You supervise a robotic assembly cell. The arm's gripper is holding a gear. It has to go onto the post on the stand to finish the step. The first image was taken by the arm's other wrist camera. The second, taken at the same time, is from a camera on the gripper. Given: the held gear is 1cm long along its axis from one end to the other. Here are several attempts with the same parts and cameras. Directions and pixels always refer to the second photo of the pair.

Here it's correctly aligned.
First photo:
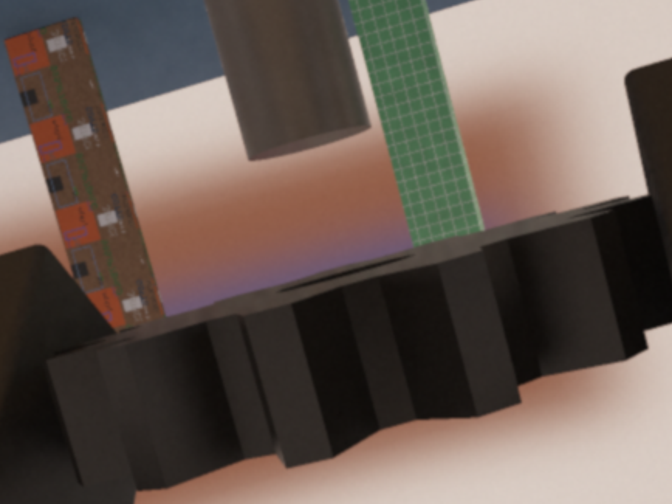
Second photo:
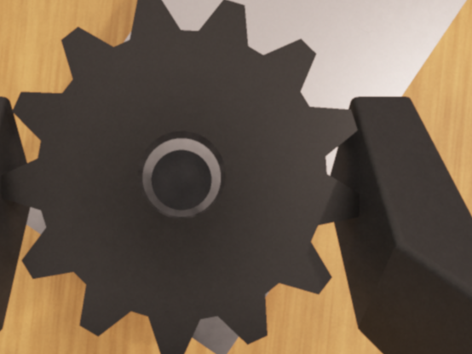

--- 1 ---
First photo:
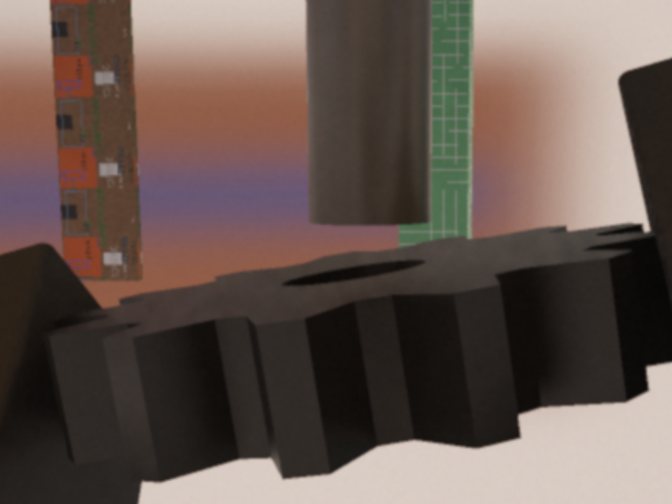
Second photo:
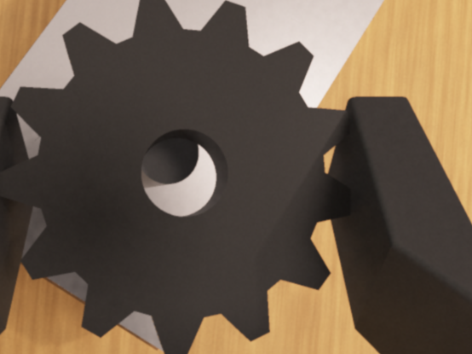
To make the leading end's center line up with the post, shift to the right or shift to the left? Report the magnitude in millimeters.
left, 0.5 mm
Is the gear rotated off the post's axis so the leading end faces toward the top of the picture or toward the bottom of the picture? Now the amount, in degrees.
down, 1°
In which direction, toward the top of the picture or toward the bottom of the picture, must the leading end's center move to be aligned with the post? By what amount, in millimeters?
up, 4.4 mm
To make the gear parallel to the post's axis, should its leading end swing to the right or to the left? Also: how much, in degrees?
left, 9°
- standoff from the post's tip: 4.0 mm

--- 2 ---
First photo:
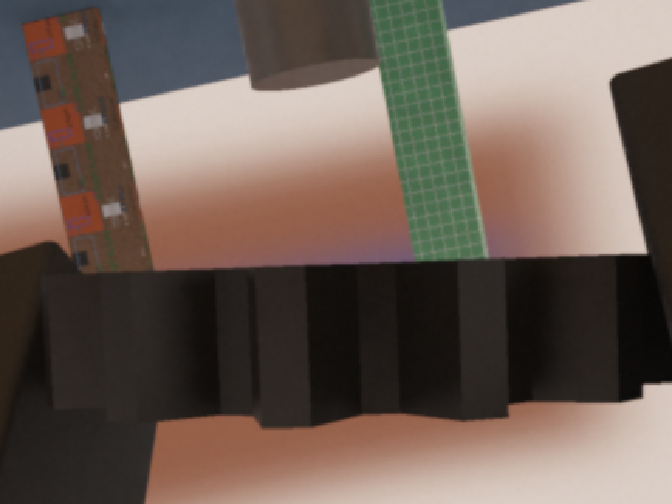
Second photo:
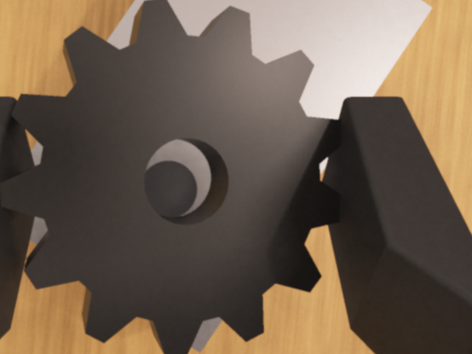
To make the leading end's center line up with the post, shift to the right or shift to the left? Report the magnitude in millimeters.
0.0 mm
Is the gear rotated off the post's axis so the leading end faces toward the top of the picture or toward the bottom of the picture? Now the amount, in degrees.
up, 3°
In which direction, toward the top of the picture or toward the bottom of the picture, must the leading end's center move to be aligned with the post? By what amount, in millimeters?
down, 1.9 mm
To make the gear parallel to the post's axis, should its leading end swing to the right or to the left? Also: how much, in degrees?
right, 8°
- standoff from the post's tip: 15.8 mm
